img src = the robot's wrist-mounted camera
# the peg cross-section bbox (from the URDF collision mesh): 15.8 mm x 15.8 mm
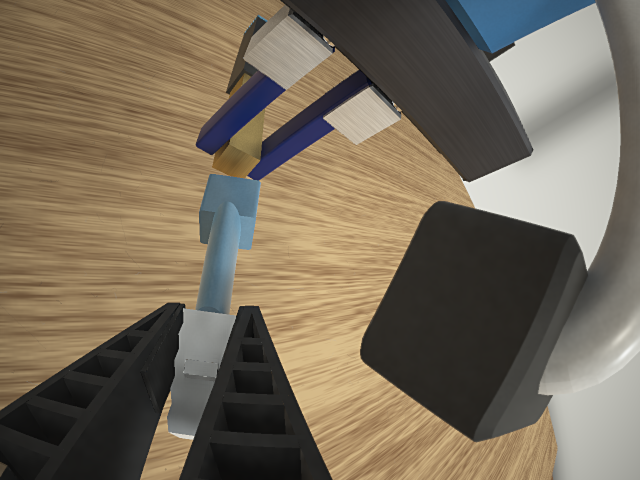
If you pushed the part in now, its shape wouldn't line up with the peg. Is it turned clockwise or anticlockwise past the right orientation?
It's turned anticlockwise past it.
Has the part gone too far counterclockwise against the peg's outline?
Yes
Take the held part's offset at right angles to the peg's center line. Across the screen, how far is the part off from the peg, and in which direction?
1 mm to the right
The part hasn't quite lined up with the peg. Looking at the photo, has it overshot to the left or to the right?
It has overshot to the right.
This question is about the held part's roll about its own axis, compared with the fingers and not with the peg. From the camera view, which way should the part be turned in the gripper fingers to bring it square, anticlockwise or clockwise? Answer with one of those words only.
anticlockwise
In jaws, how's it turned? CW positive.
+13°
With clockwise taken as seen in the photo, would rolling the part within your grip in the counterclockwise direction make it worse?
No
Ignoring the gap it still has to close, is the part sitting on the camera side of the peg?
No
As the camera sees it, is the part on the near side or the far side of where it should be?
the far side
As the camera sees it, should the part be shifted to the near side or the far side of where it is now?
the near side
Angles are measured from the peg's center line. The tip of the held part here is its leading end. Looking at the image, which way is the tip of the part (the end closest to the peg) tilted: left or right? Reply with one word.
right
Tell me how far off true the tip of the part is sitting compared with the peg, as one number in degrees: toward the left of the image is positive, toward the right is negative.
-3°
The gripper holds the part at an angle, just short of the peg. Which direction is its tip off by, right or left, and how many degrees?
Right, 3 degrees
